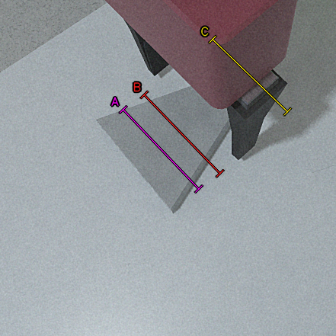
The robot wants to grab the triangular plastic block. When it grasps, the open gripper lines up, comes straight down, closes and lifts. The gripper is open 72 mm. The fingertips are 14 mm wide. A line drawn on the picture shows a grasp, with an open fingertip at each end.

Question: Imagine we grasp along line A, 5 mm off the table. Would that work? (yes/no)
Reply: yes
